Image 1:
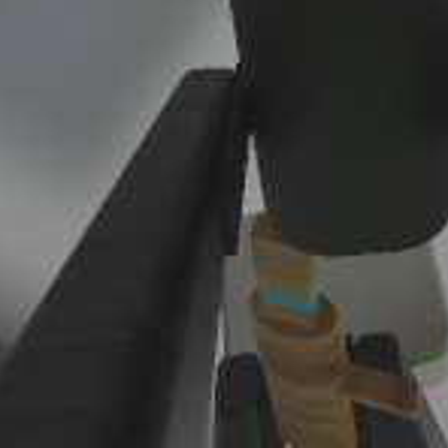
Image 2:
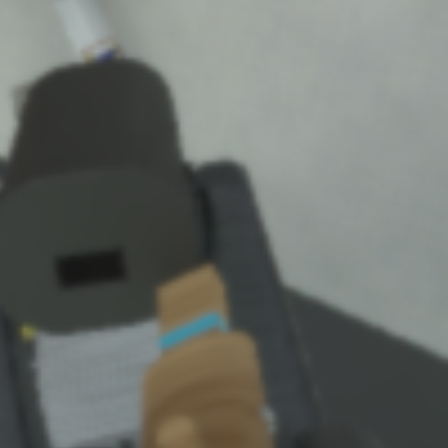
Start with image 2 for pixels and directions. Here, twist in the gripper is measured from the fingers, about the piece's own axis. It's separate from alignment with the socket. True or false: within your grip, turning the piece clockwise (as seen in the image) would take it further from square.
False
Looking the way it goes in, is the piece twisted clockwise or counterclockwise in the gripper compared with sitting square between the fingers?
It's twisted counterclockwise in the gripper.
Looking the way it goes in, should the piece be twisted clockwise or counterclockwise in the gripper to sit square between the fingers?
It should be twisted clockwise in the gripper.
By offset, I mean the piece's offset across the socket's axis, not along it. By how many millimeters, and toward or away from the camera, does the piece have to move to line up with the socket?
1.7 mm toward the camera.
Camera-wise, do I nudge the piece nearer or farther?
nearer
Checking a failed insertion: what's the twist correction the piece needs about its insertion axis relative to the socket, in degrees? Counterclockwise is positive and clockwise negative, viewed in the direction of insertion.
-19°
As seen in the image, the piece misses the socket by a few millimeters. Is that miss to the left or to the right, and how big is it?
To the right, 10.9 mm
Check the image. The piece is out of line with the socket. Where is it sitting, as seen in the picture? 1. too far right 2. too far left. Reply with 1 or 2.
1
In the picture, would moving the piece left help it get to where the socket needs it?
Yes
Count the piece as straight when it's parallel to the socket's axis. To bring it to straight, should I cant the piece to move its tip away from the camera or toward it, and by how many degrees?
Tip away from the camera, 3°
